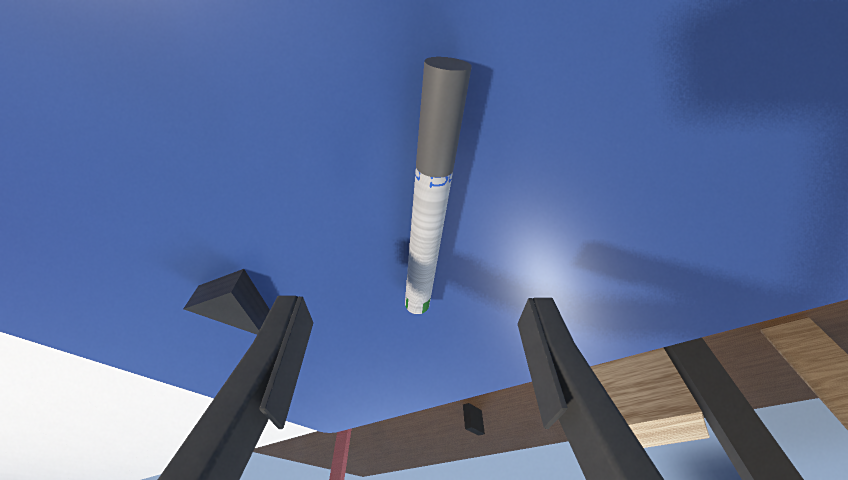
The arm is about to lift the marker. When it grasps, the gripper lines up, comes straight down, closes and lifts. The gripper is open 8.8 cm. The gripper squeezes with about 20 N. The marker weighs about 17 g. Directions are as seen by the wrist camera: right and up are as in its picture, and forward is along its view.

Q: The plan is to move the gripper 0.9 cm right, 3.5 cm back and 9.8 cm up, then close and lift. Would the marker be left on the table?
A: Yes.

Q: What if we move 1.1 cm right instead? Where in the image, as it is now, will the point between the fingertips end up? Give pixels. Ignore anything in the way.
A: (443, 310)

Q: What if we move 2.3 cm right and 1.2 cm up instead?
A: (472, 280)

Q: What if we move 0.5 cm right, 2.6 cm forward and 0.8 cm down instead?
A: (428, 315)

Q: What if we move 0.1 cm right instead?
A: (418, 310)
